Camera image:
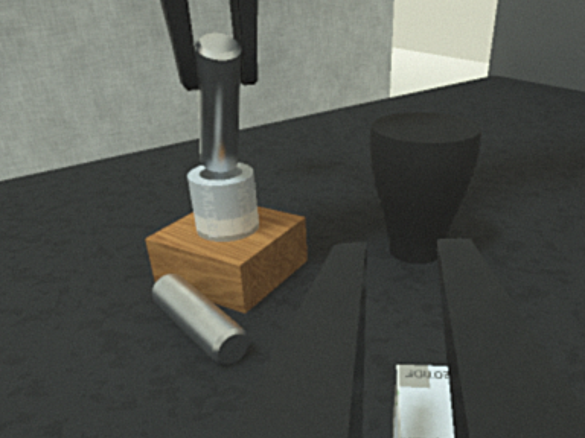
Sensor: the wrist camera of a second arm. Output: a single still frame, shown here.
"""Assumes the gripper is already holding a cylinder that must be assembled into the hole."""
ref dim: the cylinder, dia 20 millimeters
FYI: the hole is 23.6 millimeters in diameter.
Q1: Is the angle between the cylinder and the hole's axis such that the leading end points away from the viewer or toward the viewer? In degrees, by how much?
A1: 23° away

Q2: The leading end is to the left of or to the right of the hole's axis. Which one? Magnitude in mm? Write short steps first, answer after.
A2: Leading end at (219, 162), hole at (220, 172)
Gap along the axis ≈ 5.6 mm
Pushed straight in, it lands at (220, 172)
Its miss has a component of 0.2 px to the left
Scale that way ≈ 1.86 px/mm
Offset = 0.2 / 1.86 = 0.1 mm
Answer: 0.1 mm left

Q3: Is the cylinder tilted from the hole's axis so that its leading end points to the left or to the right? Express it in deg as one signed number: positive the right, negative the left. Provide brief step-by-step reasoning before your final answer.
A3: Leading end at (219, 162)
50 mm back along its center line: (218, 79)
If it were straight, that would be at (206, 63)
The difference has a component of 10.1 px to the right
At about 2.13 px/mm, that's 10.1 / 2.13 = 4.7 mm
Its top leans asin(4.7 / 50) = 5° that way, so its leading end points to the left
Answer: -5

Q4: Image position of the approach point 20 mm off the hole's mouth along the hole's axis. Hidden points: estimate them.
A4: (216, 136)

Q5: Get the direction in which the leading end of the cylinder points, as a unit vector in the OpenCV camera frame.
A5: [-0.17, 0.58, 0.79]

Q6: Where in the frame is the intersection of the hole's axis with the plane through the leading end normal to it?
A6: (219, 162)
